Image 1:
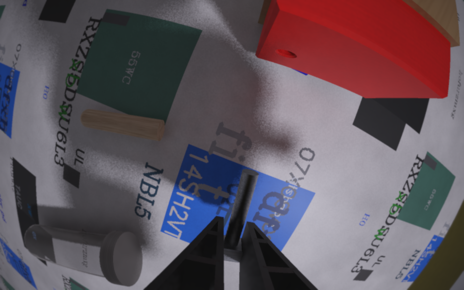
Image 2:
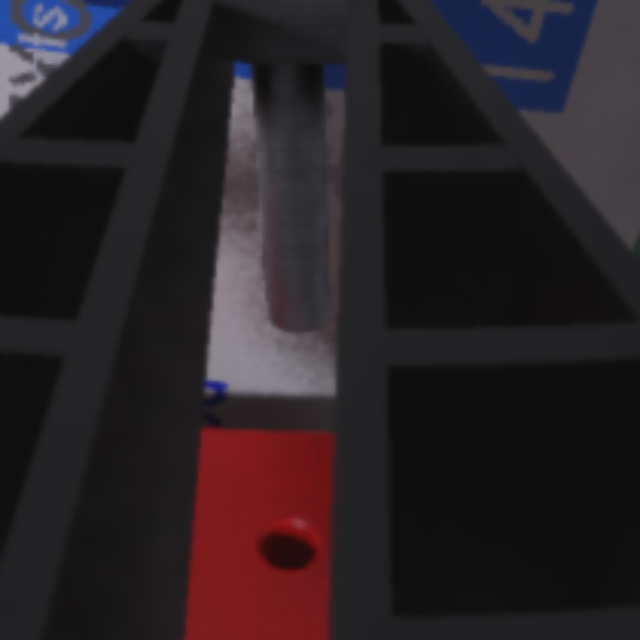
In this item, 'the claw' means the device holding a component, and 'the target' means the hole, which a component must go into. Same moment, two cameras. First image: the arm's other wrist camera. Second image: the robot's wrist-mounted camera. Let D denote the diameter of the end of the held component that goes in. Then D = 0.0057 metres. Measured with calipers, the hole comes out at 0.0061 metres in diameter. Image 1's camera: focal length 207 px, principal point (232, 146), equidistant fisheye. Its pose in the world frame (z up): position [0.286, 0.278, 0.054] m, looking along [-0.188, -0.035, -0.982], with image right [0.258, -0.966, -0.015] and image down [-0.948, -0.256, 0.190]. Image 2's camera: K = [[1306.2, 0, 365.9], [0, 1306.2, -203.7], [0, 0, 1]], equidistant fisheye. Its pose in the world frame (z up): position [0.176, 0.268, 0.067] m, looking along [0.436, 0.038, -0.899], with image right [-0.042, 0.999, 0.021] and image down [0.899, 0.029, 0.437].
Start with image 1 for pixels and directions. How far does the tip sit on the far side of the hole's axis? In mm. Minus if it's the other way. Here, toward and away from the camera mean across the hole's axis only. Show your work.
Image 1: tip at (250, 172), hole at (285, 53)
Image 2: tip at (298, 310), hole at (289, 544)
Let g be the gap along the axis, d the offset away from image 1's camera, and s the offset to the right in image 1
s ≈ -0.7 mm
In image 1 it looks 39.5 mm out along the axis: 0.95 g + 0.31 d = 39.5
In image 2 it looks 21.4 mm out along the axis: 0.52 g + 0.85 d - 0.13 s = 21.4
Solving: g = 41.7 mm, d = -0.5 mm
Answer: -0.5
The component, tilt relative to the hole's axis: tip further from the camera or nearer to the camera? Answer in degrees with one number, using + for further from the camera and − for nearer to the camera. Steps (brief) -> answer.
Tip at (250, 172)
30 mm back along its center line: (231, 240)
If it were straight, that would be at (228, 241)
The difference has a component of 1.5 px further from the camera
At about 1.45 px/mm, that's 1.5 / 1.45 = 1.0 mm
Its tail end leans asin(1.0 / 30) = 2° that way, so its tip points nearer to the camera
Answer: -2
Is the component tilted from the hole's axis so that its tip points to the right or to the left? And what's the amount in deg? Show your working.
Tip at (250, 172)
30 mm back along its center line: (231, 240)
If it were straight, that would be at (228, 241)
The difference has a component of 2.8 px to the right
At about 2.54 px/mm, that's 2.8 / 2.54 = 1.1 mm
Its tail end leans asin(1.1 / 30) = 2° that way, so its tip points to the left
Answer: 2° left
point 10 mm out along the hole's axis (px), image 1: (278, 81)
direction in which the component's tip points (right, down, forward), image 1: [0.22, -0.95, -0.22]
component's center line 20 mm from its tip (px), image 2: (290, 142)
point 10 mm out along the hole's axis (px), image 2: (289, 498)
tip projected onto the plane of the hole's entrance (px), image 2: (295, 546)
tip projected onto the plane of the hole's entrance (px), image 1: (283, 53)
